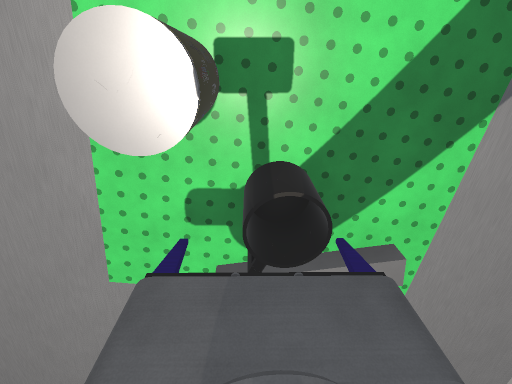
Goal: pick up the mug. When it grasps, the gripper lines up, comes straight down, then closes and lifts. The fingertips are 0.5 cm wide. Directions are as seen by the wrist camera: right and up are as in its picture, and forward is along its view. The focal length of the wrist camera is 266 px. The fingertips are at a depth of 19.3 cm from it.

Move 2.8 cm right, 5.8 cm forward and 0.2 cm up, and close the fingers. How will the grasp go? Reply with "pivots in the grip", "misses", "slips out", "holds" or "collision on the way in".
holds
